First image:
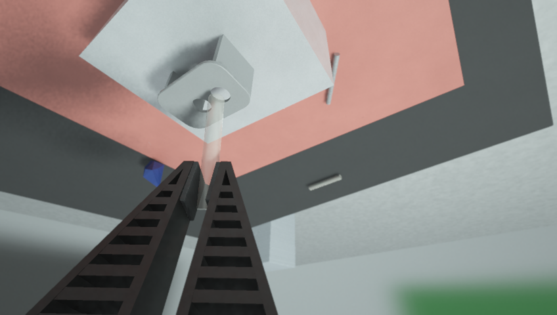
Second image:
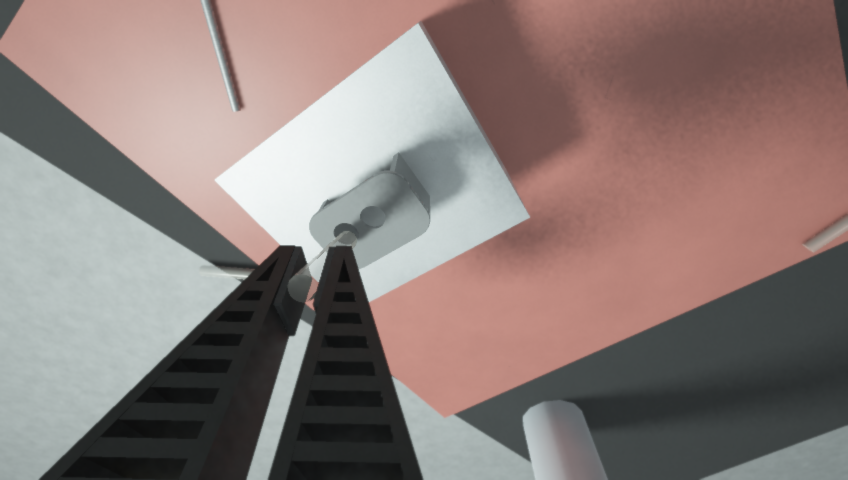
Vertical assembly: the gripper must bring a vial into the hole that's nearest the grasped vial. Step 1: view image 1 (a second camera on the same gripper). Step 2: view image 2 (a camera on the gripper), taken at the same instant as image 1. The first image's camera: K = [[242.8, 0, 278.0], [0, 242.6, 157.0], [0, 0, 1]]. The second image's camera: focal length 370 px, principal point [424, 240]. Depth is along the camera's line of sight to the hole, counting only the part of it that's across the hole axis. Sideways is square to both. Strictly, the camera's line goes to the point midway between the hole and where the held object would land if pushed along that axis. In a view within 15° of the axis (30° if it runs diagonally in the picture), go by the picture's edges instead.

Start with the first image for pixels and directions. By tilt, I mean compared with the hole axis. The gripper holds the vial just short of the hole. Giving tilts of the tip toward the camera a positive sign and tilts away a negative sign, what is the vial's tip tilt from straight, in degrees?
+17°
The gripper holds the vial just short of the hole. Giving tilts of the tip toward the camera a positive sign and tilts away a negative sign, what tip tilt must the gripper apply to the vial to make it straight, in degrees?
-17°
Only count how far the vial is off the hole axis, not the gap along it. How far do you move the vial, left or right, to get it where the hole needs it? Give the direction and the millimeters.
2 mm right
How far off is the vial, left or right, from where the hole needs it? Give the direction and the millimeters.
2 mm left
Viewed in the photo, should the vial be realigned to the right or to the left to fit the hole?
Right
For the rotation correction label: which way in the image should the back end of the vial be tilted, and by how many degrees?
Left, 7°
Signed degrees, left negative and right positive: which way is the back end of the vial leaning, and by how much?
+7°
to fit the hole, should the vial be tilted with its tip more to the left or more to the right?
right
